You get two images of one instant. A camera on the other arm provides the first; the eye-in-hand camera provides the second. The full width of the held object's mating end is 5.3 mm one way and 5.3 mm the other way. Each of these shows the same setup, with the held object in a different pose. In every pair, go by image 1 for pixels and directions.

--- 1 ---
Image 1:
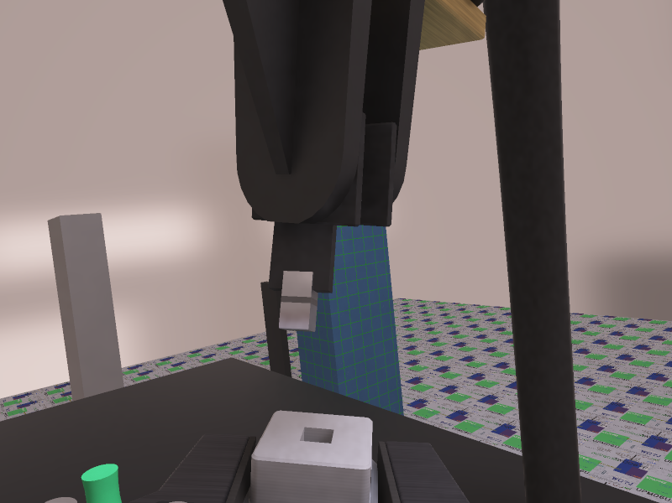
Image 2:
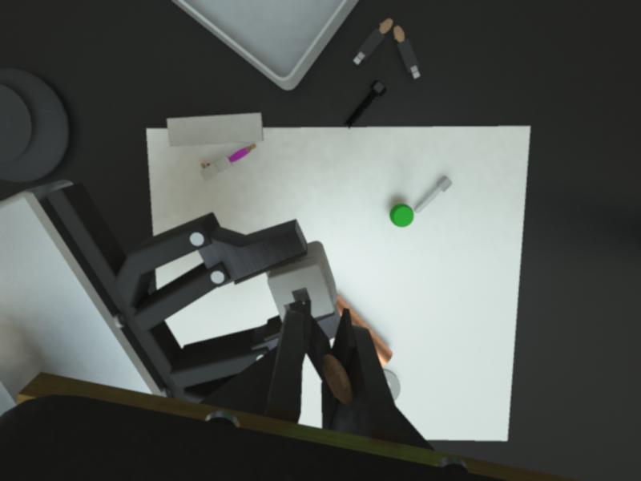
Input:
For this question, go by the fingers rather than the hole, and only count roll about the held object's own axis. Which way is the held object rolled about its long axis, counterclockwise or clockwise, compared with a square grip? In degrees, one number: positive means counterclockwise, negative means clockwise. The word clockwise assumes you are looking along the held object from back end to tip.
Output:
26
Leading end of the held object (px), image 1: (297, 330)
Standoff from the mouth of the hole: 18.8 mm

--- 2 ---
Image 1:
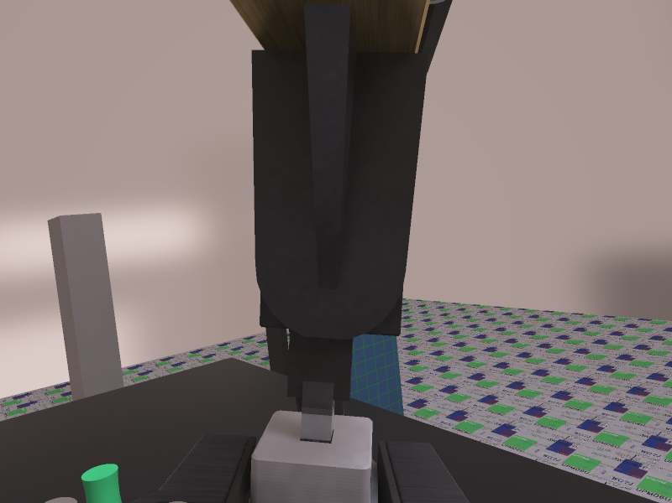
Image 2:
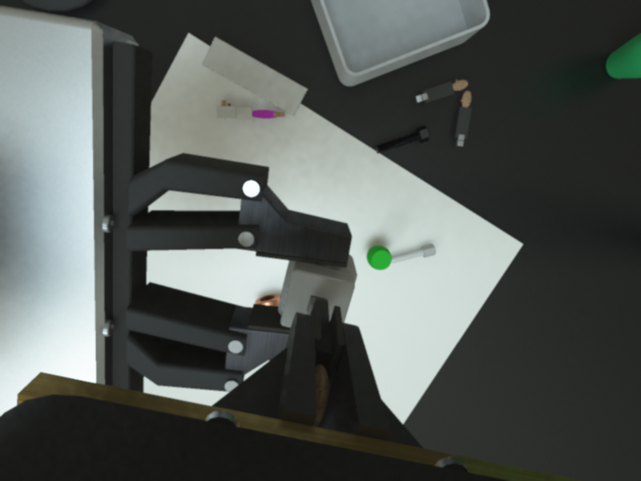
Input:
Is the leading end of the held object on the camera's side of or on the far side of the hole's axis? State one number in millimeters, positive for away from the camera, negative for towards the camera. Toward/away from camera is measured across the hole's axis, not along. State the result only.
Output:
0.0
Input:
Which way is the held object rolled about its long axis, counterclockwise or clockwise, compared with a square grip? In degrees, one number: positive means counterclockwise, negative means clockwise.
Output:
0
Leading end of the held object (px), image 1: (317, 433)
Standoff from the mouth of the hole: 0.3 mm

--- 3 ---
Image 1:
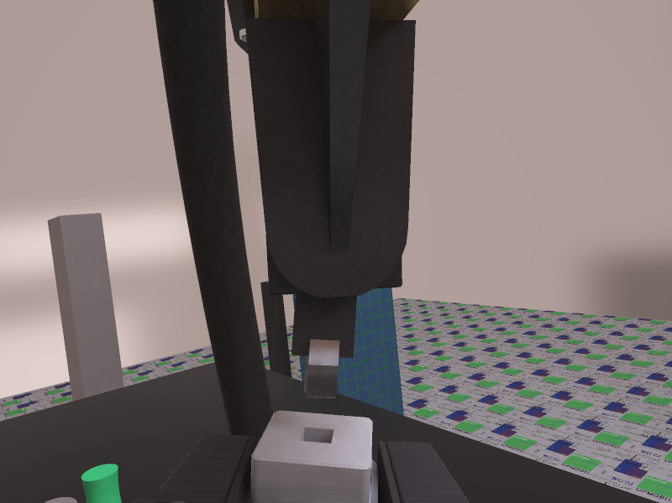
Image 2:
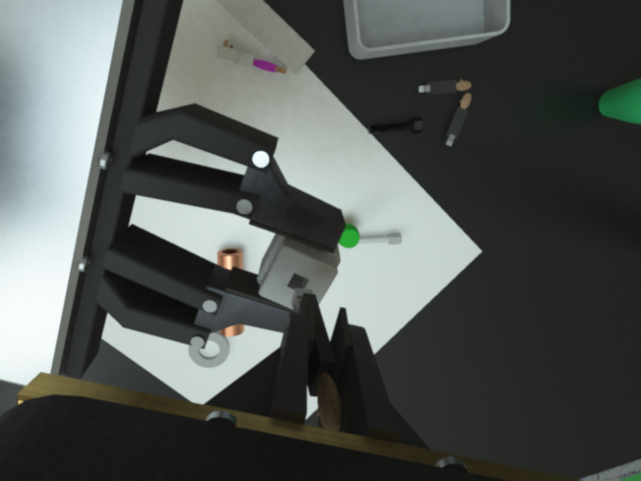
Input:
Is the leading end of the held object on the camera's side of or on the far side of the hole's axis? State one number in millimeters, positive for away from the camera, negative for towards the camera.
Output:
1.3
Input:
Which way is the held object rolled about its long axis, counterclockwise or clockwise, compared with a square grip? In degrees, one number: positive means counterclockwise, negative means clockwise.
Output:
0
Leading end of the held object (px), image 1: (319, 394)
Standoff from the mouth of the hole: 6.9 mm
